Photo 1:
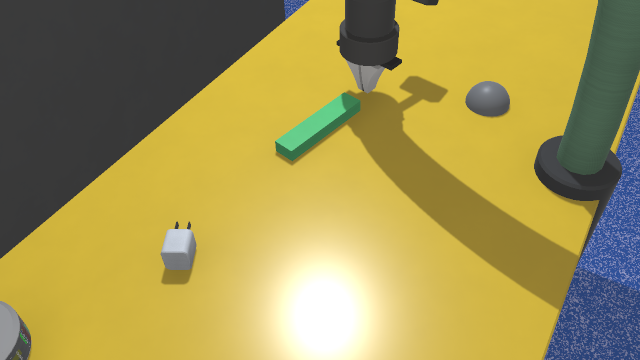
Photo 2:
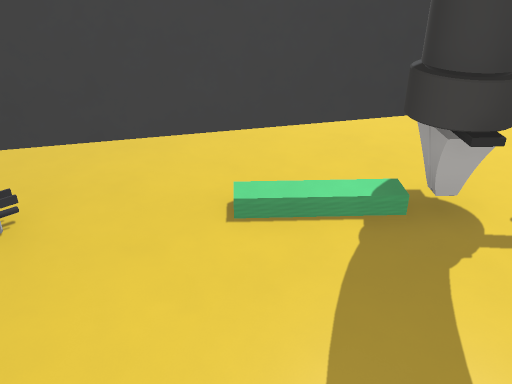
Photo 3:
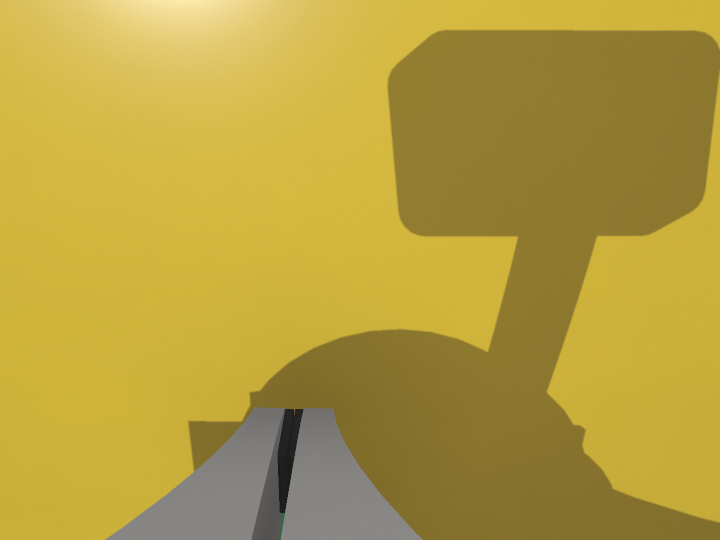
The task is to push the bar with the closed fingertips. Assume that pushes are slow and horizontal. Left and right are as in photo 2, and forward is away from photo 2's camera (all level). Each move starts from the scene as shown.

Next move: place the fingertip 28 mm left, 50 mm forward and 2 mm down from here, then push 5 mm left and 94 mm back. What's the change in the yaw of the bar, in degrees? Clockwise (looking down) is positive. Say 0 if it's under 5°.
42

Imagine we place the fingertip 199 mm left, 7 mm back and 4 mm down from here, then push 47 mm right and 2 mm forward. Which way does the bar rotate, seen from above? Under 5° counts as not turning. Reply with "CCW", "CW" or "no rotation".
no rotation

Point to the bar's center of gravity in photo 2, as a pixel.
[318, 197]

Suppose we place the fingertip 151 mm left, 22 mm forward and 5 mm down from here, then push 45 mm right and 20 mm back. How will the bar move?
It slides, and turns counterclockwise by about 15° (seen from above).

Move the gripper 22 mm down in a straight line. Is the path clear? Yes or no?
No

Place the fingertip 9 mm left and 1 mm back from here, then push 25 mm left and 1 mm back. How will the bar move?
It slides along with almost no turn.

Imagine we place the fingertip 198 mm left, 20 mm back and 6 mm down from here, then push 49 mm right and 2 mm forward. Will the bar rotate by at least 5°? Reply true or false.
false

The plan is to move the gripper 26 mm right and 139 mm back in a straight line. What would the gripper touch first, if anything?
Nothing

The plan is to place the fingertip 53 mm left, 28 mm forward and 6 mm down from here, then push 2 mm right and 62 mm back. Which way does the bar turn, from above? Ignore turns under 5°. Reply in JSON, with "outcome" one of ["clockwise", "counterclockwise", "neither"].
{"outcome": "clockwise"}

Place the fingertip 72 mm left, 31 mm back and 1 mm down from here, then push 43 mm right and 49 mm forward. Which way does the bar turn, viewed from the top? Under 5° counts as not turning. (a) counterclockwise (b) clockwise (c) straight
a
